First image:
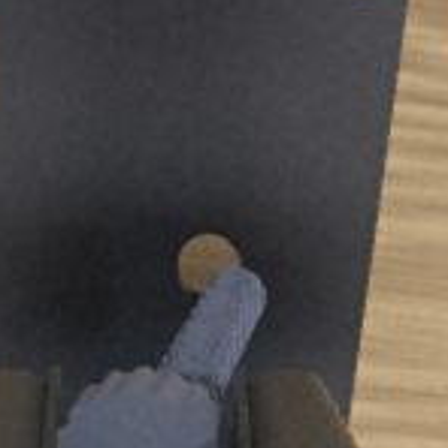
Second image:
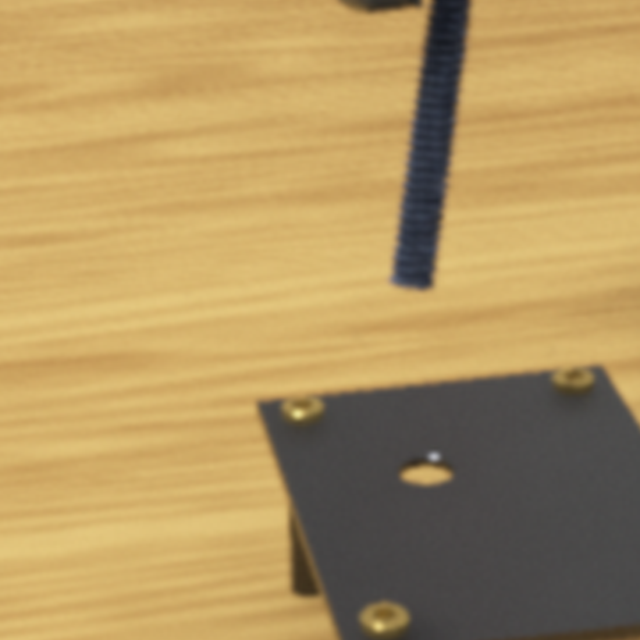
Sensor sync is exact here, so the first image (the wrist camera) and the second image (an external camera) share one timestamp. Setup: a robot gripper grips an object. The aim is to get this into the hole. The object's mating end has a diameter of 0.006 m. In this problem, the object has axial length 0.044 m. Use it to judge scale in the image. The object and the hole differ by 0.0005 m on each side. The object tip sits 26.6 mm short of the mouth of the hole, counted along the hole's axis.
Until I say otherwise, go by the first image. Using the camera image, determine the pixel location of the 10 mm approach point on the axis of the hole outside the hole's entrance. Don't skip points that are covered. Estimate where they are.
(210,279)
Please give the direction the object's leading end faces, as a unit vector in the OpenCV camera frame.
[0.22, -0.20, 0.96]
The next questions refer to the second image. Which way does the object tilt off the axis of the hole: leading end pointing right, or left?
Left
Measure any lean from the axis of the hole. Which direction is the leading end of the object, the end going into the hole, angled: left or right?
left
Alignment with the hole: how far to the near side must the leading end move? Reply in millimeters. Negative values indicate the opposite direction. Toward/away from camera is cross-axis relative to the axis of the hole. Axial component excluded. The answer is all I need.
-2
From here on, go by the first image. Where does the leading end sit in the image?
(236,294)
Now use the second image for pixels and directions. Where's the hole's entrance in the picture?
(426,468)
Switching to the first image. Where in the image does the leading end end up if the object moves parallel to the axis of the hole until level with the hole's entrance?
(227,255)
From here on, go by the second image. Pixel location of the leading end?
(411,285)
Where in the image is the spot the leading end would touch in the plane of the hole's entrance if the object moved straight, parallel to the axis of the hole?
(413,475)
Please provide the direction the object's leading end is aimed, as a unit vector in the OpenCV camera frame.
[-0.10, 0.96, 0.26]
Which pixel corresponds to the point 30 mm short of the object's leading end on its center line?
(445,42)
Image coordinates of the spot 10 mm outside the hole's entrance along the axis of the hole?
(425,399)
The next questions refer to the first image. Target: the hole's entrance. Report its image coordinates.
(208,265)
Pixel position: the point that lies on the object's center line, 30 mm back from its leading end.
(175,409)
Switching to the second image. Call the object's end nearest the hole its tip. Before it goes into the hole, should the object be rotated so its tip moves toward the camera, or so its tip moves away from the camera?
It should be rotated so its tip moves away from the camera.
